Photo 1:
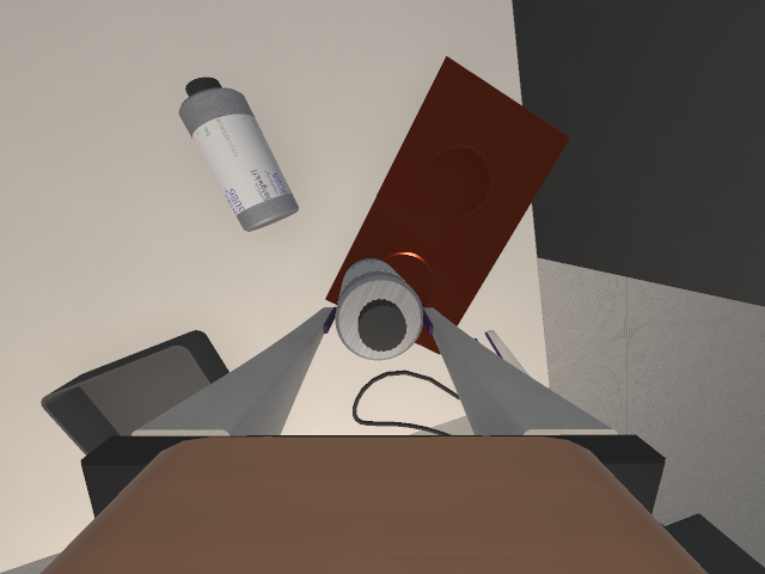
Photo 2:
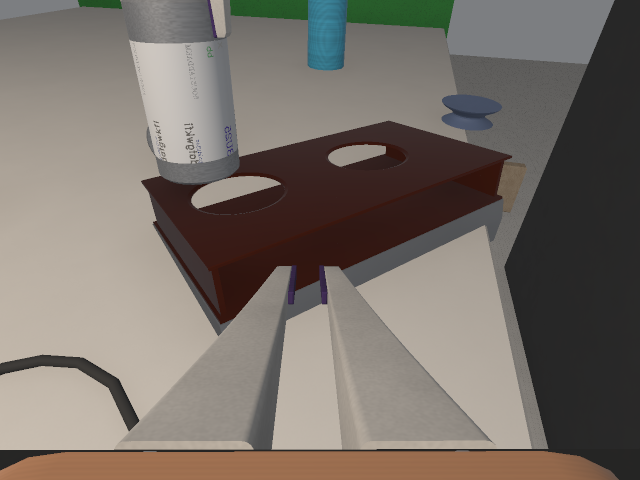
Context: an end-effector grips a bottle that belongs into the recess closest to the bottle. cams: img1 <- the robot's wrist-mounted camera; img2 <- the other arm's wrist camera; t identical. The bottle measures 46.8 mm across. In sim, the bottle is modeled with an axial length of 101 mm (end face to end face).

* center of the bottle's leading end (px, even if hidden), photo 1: [370, 286]
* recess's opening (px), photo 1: [402, 285]
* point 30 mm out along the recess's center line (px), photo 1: [407, 293]
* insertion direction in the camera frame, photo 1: [-0.05, -0.20, 0.98]
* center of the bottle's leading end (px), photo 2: [200, 169]
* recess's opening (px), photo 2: [238, 191]
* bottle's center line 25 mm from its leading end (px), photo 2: [193, 128]
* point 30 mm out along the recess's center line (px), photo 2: [230, 140]
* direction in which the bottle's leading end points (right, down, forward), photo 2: [-0.01, 0.84, 0.54]
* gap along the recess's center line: 8.6 mm
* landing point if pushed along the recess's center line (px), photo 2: [203, 182]
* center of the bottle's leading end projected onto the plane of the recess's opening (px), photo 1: [370, 284]
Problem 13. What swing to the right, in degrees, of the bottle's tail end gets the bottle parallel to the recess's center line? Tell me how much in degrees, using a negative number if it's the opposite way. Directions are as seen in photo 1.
-3
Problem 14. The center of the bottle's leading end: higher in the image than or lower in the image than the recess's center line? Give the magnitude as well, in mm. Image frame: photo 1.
1.4 mm higher
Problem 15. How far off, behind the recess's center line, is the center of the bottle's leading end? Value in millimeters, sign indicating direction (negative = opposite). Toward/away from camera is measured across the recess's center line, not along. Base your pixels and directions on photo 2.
20.5
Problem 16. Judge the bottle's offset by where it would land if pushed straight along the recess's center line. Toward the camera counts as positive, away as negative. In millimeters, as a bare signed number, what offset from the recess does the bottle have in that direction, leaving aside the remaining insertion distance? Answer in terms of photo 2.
-20.5
